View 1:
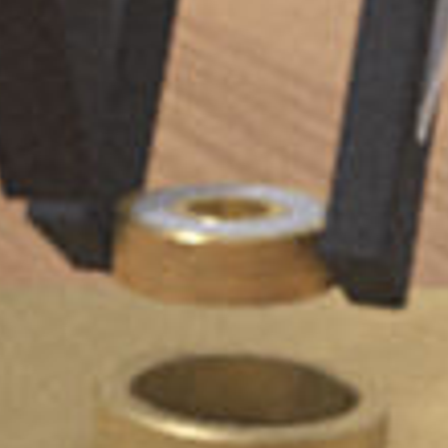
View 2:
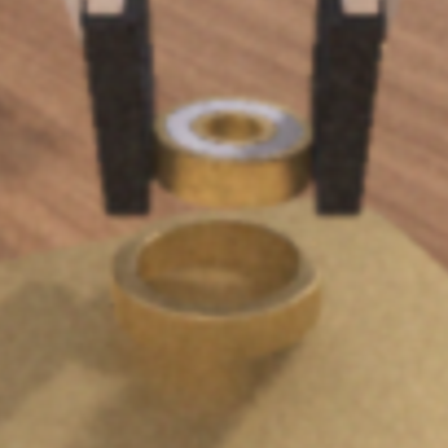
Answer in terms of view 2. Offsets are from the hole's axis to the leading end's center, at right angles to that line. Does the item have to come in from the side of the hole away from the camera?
Yes
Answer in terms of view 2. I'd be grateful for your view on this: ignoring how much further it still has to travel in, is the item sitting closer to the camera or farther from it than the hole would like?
farther
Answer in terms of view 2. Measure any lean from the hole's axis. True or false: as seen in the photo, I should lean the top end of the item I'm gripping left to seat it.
True
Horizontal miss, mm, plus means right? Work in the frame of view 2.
2 mm
